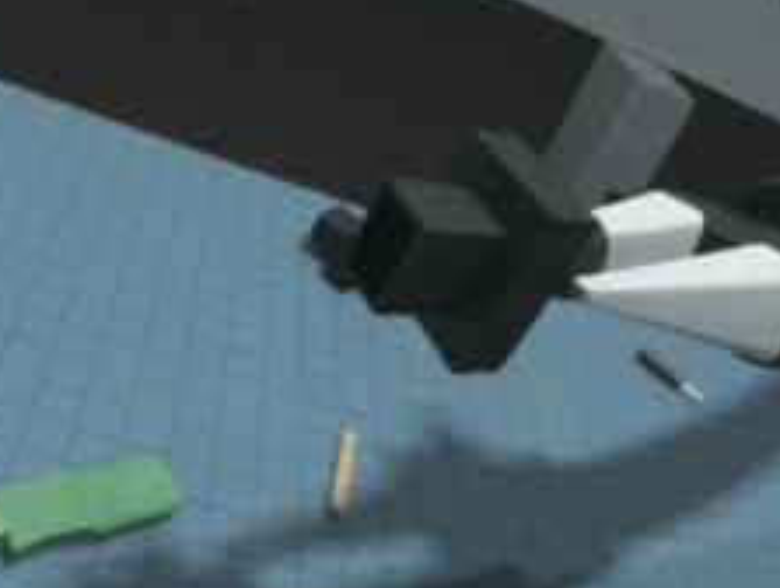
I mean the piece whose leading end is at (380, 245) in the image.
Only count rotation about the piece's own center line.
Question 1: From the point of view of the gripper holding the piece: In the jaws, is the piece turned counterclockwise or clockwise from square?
Counterclockwise

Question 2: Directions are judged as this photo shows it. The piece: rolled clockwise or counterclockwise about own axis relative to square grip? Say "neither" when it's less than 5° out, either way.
Clockwise
